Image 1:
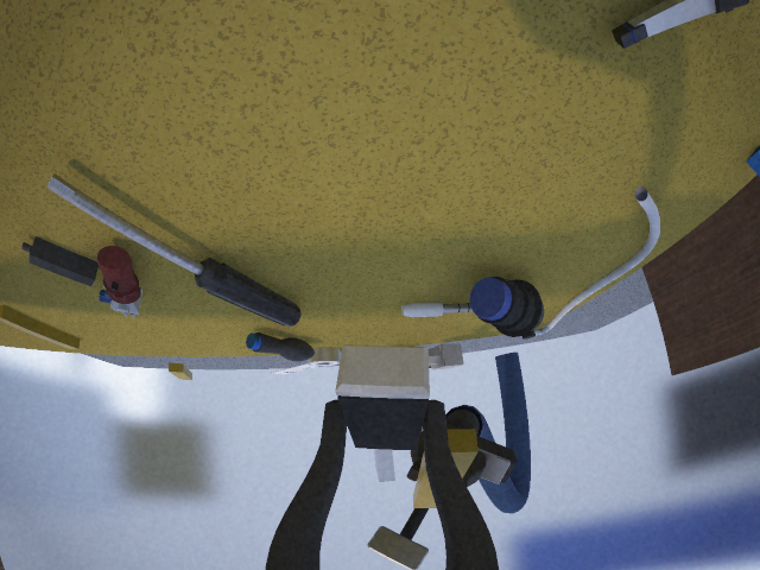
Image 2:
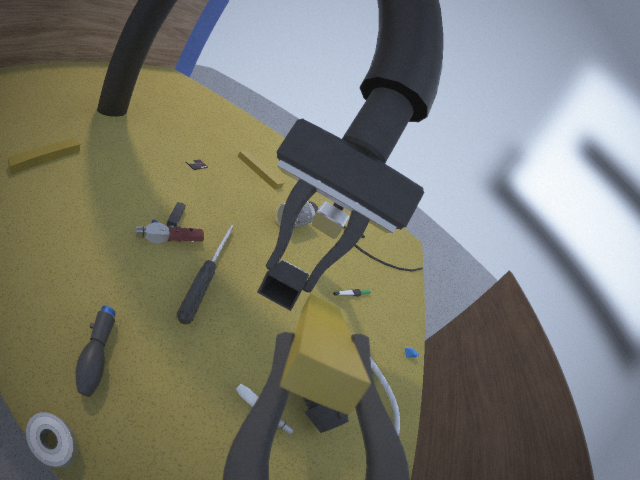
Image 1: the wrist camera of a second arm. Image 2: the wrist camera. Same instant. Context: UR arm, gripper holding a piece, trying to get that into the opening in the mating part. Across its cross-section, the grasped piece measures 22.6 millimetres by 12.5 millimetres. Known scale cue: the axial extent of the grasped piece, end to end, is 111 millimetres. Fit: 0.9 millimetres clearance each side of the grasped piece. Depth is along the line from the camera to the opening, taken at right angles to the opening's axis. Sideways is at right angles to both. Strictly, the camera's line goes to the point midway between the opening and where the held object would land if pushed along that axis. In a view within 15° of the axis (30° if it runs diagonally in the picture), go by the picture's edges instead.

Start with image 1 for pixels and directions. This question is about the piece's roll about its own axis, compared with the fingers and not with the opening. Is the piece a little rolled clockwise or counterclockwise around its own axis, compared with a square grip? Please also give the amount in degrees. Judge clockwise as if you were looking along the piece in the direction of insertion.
clockwise, 26°
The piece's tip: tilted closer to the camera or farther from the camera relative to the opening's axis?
farther
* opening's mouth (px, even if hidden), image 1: x=386, y=432
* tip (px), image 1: x=453, y=440
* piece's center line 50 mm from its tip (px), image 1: x=439, y=475
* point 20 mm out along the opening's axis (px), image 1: x=387, y=444
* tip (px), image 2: x=320, y=308
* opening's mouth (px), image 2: x=278, y=291
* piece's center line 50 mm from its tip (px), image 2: x=321, y=328
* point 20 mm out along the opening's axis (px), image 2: x=272, y=300
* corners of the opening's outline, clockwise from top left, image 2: x=268, y=274, x=298, y=291, x=289, y=308, x=259, y=291
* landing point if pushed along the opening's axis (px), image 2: x=320, y=307
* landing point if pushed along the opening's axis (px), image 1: x=453, y=439
